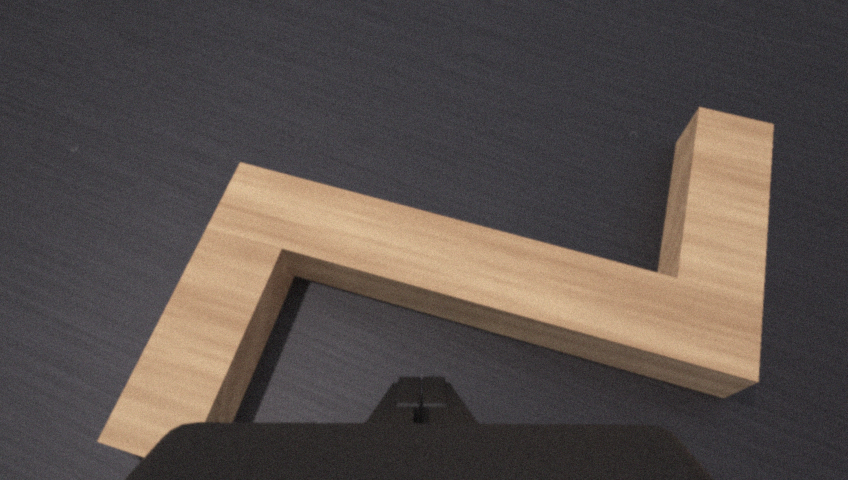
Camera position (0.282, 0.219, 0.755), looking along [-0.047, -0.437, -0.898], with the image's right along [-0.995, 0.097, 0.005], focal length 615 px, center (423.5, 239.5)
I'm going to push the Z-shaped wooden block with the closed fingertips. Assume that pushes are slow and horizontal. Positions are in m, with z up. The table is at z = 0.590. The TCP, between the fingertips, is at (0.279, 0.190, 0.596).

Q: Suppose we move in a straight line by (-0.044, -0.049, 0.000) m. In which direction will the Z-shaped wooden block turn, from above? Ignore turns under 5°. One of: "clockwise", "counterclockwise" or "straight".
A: counterclockwise

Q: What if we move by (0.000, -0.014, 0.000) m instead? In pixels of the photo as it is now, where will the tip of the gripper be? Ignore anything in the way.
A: (416, 357)

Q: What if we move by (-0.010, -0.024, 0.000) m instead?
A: (448, 319)

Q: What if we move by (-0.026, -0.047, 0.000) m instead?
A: (496, 237)

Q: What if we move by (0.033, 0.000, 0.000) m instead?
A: (289, 424)

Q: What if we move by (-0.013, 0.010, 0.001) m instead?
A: (479, 447)
